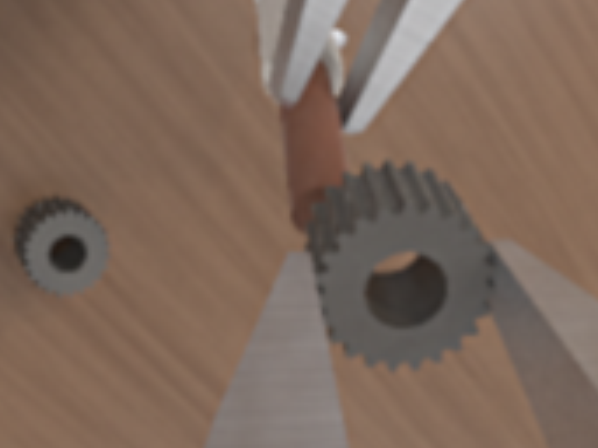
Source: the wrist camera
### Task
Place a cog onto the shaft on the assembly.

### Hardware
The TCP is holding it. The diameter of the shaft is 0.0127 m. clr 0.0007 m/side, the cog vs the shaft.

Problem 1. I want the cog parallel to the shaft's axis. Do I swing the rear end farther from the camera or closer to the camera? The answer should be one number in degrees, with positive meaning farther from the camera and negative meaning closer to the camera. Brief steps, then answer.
If it were straight, the cog would be seen about 42° from end-on
It's seen about 25° from end-on
Its rear end leans 42 - 25 = 17° closer to the camera, so its leading end points farther from the camera
=> 17

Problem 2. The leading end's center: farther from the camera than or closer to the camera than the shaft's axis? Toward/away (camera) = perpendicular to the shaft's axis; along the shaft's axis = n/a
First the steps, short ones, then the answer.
Leading end at (387, 237), shaft at (323, 213)
Gap along the axis ≈ 6.3 mm
Pushed straight on, it lands at (382, 215)
Its miss has a component of 13.7 px farther from the camera
Scale that way ≈ 4.05 px/mm
Offset = 13.7 / 4.05 = 3.4 mm
=> farther
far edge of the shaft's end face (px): (329, 237)
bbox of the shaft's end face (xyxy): [290, 186, 357, 238]
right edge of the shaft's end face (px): (356, 206)
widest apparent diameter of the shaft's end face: 67 px
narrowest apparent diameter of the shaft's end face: 52 px
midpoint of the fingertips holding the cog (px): (398, 274)
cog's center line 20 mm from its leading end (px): (404, 284)
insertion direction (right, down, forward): [-0.06, -0.57, 0.82]
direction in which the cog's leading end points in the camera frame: [-0.05, -0.30, 0.95]
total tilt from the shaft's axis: 17 deg
